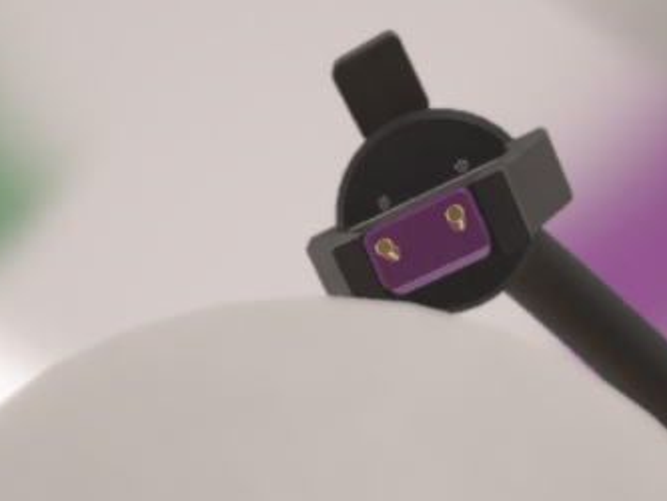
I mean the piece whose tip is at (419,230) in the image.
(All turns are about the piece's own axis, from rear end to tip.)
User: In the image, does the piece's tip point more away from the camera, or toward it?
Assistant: toward
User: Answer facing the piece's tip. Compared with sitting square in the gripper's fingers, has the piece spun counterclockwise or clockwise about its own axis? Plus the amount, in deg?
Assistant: counterclockwise, 1°
